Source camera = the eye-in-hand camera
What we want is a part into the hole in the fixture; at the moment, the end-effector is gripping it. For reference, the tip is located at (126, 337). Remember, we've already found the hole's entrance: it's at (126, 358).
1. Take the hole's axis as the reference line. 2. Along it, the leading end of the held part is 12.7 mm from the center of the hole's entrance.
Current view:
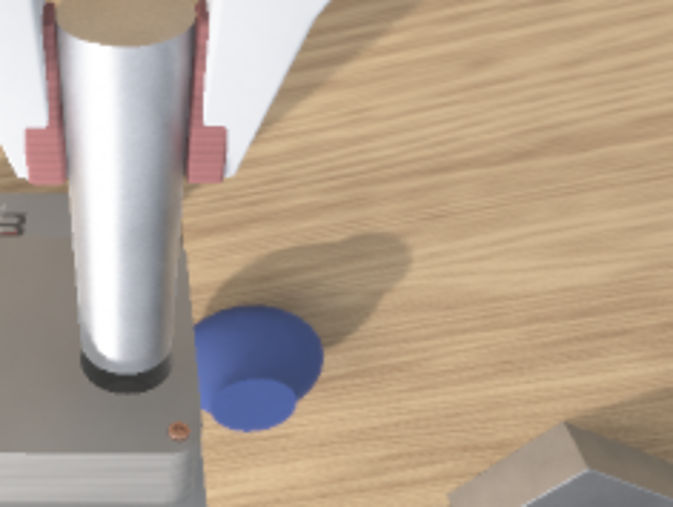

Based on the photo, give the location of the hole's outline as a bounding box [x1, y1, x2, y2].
[80, 325, 173, 394]
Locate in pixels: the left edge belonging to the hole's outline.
(80, 357)
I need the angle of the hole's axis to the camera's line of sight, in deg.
42
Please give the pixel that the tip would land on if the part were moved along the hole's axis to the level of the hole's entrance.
(125, 374)
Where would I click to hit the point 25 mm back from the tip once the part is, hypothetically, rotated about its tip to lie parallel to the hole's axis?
(128, 251)
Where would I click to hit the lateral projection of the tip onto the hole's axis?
(127, 321)
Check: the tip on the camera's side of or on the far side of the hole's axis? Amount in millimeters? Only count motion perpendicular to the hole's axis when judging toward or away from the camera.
5.3 mm to the camera's side
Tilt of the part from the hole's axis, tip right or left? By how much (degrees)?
1° right
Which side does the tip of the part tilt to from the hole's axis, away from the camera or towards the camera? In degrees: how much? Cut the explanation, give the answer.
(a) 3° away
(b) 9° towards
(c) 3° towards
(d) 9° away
a
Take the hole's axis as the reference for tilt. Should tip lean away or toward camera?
toward
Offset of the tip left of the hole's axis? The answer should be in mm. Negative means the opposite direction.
0.1
